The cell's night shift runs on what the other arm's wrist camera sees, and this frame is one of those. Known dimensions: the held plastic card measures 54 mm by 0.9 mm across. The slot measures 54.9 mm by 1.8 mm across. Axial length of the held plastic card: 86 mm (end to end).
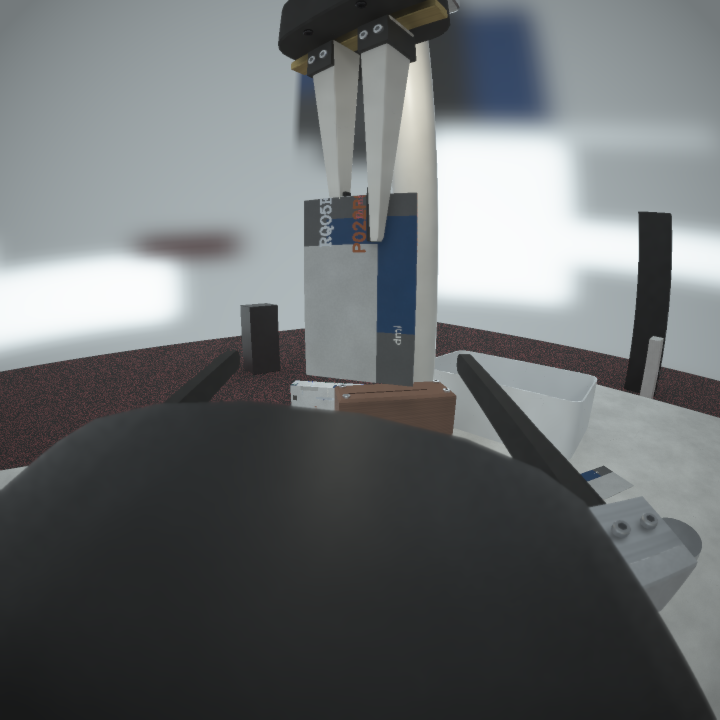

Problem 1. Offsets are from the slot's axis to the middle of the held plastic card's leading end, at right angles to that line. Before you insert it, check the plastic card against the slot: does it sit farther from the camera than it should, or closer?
Closer

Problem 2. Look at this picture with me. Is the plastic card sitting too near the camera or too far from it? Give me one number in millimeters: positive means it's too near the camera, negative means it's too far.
+68.1 mm

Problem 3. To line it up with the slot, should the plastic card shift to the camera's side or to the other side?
the other side

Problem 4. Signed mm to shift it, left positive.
-17.8 mm

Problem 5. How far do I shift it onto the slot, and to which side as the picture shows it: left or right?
17.8 mm to the right

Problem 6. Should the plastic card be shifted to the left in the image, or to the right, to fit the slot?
It should be shifted to the right.
